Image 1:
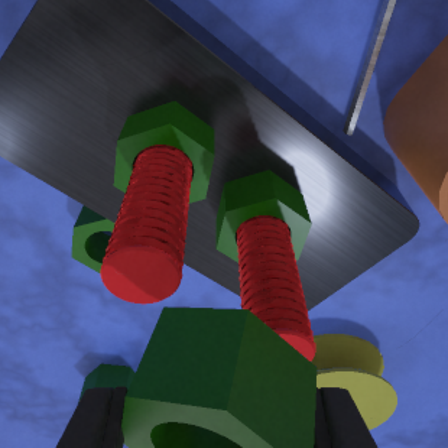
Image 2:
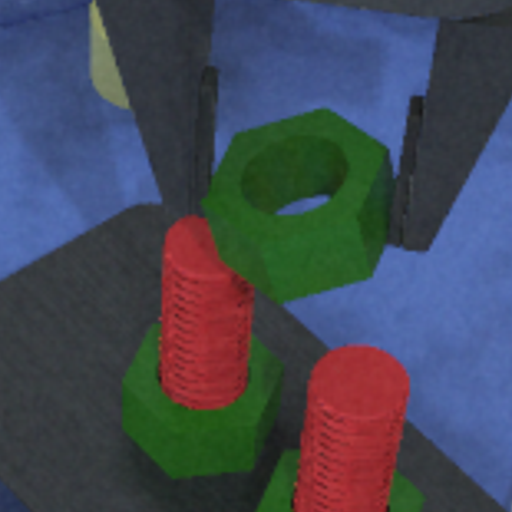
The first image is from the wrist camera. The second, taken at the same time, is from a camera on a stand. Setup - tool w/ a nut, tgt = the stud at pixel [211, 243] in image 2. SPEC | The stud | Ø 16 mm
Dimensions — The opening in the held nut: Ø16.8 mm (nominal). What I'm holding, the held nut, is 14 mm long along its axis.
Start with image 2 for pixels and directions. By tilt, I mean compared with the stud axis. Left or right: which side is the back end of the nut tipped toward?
Left
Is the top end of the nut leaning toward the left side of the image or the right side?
Left side
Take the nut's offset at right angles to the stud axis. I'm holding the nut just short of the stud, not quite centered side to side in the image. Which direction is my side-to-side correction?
Leftward.
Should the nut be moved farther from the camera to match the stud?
Yes
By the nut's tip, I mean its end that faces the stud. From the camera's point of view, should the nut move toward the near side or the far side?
Toward the far side.
